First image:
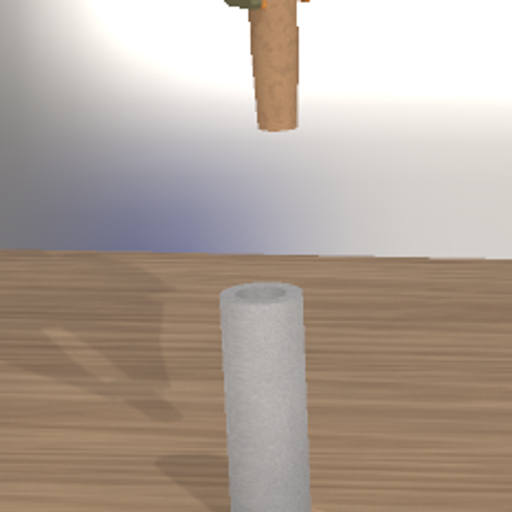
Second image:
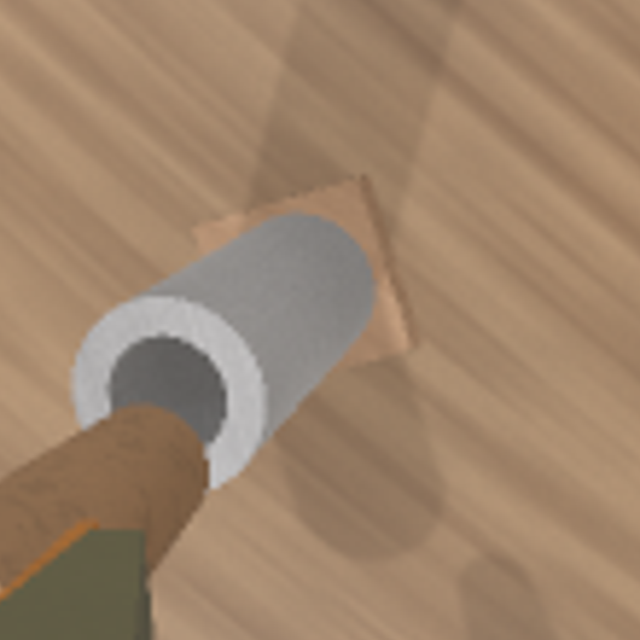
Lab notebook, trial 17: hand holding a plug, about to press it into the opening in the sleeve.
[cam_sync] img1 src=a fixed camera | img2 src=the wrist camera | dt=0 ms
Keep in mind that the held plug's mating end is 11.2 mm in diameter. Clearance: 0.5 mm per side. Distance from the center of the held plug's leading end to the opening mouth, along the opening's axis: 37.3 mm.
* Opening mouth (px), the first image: [261, 293]
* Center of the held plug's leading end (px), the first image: [277, 127]
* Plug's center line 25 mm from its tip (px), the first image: [273, 20]
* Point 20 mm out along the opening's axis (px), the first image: [257, 210]
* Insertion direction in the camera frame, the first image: [0.04, 0.93, 0.36]
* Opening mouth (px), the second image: [167, 397]
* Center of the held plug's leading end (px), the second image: [148, 466]
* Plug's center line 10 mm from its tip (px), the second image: [103, 508]
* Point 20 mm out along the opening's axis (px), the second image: [97, 454]
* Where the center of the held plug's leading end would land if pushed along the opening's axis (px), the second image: [271, 353]
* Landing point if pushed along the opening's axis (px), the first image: [284, 281]
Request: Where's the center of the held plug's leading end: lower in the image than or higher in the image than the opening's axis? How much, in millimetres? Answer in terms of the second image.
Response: Higher, 4.6 mm
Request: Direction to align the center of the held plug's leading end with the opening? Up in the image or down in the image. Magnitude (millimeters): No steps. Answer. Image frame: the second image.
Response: Down, 4.6 mm
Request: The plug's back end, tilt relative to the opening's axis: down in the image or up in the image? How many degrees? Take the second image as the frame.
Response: 0°
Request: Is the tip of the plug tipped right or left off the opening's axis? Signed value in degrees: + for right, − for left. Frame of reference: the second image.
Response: 0
